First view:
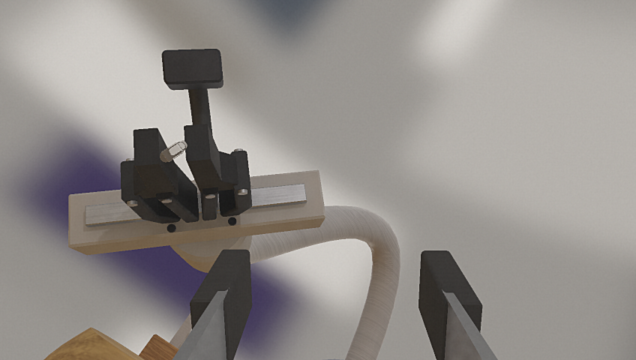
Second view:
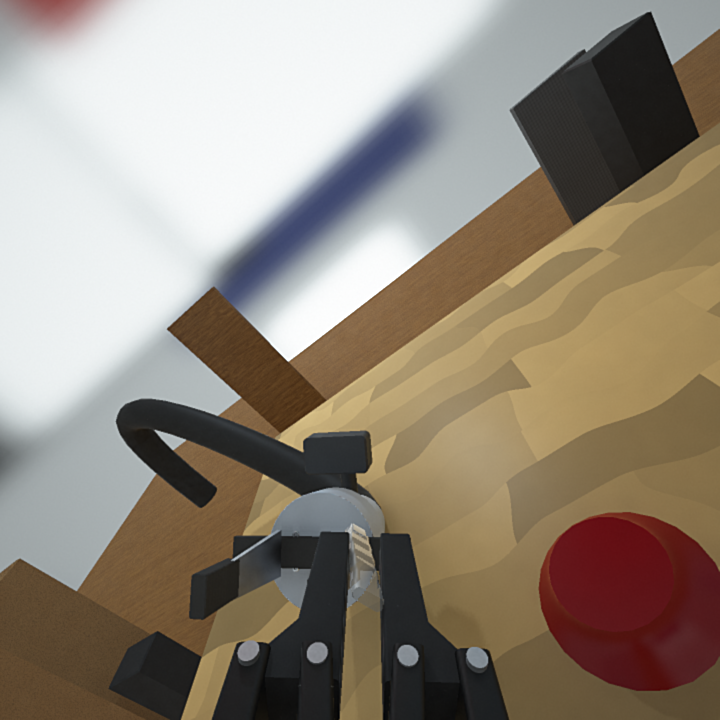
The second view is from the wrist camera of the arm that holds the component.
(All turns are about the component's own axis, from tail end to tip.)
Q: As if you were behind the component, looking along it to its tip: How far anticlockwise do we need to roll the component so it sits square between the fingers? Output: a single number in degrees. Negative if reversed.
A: 29
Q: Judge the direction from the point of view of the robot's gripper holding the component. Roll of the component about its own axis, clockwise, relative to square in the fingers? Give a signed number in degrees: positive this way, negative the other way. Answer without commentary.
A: 29
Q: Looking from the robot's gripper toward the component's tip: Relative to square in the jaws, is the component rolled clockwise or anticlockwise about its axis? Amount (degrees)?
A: 29 degrees clockwise
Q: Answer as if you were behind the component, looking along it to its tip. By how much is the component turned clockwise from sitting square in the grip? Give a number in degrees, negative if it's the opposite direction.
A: 29
